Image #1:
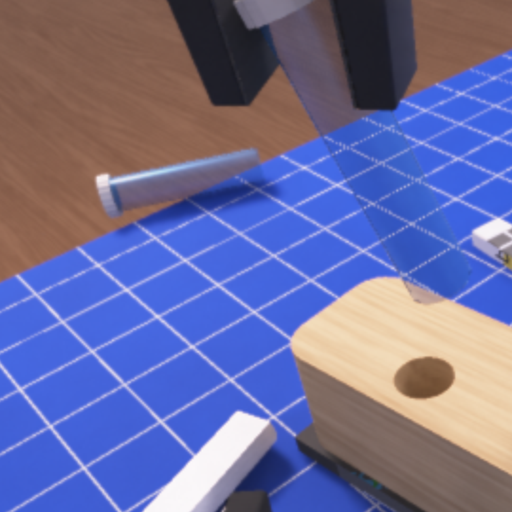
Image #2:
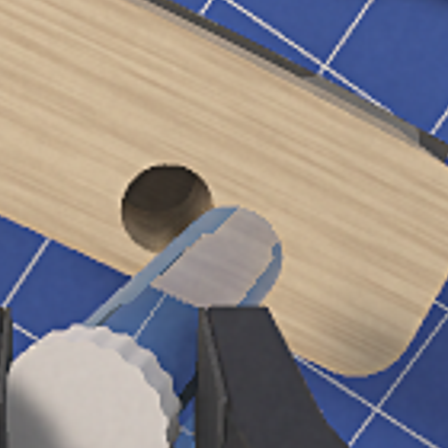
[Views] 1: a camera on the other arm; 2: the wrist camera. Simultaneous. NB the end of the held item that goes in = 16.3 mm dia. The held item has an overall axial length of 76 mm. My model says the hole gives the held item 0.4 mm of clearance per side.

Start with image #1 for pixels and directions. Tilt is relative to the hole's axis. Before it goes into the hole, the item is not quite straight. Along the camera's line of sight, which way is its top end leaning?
Away from the camera
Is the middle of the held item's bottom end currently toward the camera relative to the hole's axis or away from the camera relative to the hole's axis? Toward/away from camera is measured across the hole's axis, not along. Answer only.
Toward
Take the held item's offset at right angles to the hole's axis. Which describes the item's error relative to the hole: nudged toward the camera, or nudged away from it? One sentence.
It's nudged toward the camera.
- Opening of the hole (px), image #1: (424, 377)
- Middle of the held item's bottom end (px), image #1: (442, 285)
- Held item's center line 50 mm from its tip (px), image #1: (345, 101)
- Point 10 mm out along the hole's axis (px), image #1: (420, 350)
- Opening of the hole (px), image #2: (167, 209)
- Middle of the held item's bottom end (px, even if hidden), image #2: (234, 254)
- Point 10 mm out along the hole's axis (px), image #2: (171, 222)
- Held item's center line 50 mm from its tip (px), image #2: (147, 351)
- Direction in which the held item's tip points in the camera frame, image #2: [0.34, -0.29, 0.90]
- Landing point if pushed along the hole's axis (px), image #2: (212, 208)
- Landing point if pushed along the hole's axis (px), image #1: (453, 379)
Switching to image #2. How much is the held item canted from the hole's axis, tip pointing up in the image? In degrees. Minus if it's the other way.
0.1
